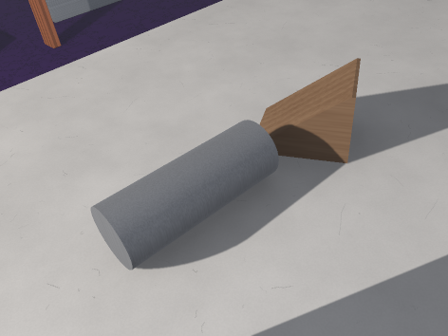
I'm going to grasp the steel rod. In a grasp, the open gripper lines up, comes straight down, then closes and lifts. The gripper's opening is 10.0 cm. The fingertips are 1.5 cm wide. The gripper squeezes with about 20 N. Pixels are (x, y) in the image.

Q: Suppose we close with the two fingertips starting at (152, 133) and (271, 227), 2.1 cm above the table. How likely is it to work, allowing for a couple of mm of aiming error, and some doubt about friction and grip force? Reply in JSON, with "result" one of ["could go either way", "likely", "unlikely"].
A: {"result": "could go either way"}
